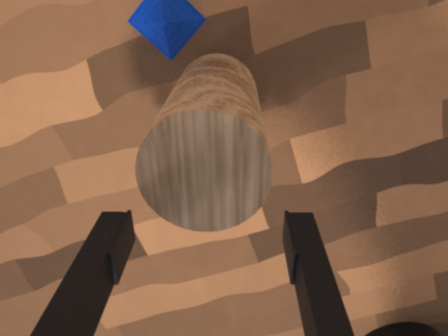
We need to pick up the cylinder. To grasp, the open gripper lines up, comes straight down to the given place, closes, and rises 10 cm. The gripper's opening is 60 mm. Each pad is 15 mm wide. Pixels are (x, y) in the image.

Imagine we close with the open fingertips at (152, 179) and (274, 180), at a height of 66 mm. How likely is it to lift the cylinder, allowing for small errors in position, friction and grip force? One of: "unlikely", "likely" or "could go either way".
unlikely
